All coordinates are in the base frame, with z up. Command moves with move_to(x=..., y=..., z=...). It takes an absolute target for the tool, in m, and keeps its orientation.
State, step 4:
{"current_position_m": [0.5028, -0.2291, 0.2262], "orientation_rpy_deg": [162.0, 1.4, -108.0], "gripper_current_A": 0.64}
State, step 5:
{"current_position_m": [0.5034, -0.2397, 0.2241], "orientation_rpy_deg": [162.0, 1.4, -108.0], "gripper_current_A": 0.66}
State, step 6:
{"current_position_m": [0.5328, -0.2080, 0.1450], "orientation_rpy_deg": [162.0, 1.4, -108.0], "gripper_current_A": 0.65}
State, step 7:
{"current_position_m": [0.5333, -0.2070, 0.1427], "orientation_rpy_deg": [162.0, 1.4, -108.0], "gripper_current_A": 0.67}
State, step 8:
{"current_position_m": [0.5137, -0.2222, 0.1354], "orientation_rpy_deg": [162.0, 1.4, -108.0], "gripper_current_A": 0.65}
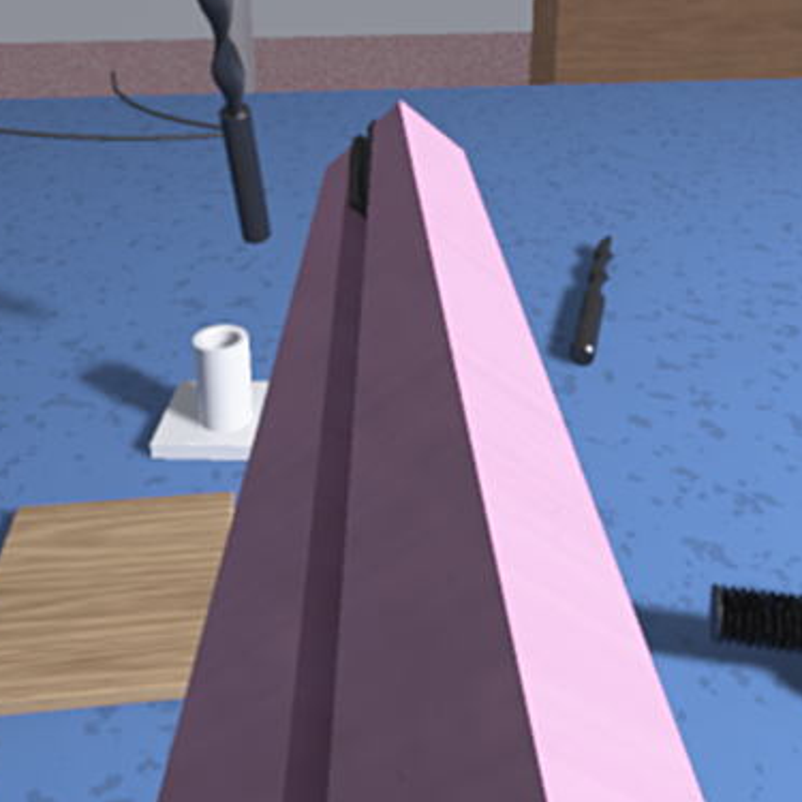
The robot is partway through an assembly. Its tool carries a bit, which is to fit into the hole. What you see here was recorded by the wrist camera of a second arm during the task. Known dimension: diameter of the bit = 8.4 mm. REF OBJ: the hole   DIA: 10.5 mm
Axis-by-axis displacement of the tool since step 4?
[0.0109, 0.0069, -0.0908]
